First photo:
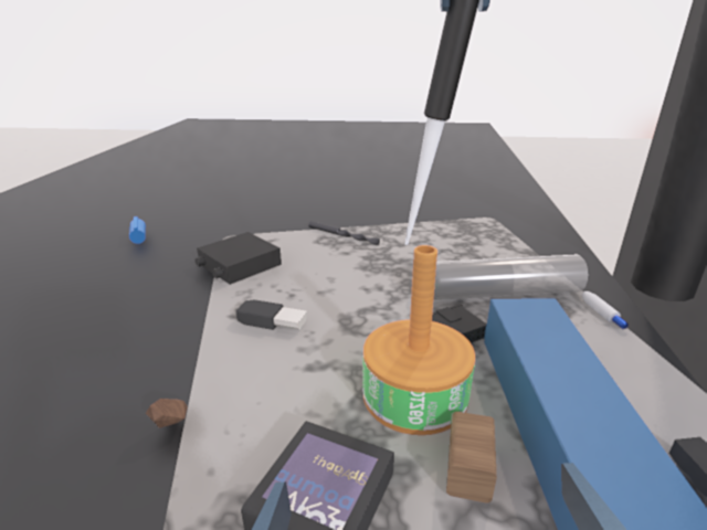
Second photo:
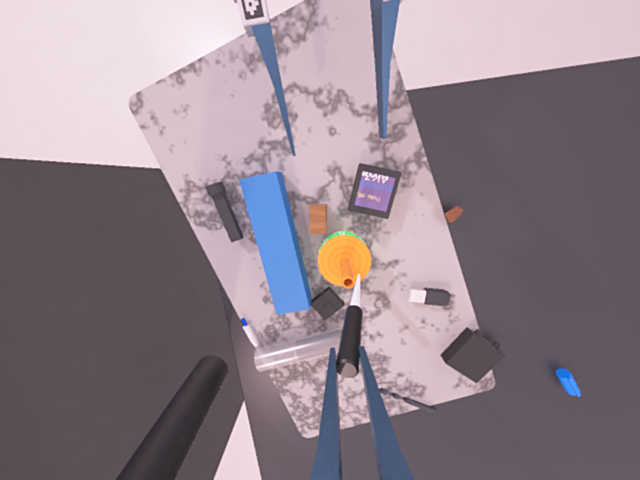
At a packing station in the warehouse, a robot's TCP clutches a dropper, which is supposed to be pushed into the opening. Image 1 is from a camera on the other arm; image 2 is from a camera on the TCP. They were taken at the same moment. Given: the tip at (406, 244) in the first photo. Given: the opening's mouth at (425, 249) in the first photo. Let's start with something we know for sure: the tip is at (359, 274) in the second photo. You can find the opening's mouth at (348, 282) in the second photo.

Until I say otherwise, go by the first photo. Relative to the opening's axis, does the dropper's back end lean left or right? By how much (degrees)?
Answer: Right, 9.7 degrees
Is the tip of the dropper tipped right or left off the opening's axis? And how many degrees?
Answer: Left, 9.7 degrees
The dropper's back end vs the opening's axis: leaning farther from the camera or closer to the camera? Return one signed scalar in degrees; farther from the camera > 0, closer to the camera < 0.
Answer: 3.4
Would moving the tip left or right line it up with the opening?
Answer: Right
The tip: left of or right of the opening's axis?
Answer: Left
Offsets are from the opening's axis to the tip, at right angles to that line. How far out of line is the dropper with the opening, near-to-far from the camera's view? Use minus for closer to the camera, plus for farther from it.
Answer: -9.3 mm
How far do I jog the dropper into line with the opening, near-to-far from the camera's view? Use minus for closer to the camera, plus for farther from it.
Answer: +9.3 mm
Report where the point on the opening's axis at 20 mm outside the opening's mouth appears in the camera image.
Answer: (428, 209)
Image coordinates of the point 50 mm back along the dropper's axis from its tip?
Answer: (433, 130)
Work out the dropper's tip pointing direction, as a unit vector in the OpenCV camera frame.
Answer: [-0.17, 0.88, 0.44]
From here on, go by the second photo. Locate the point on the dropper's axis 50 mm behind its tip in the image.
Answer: (354, 307)
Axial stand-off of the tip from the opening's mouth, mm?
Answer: 6.5 mm
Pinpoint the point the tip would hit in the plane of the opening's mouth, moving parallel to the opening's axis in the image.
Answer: (358, 272)
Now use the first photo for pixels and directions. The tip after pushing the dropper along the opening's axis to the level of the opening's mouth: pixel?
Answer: (405, 257)
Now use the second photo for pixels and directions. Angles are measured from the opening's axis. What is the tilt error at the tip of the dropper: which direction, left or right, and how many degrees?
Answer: Right, 10.2°
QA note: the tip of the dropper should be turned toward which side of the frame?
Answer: Left
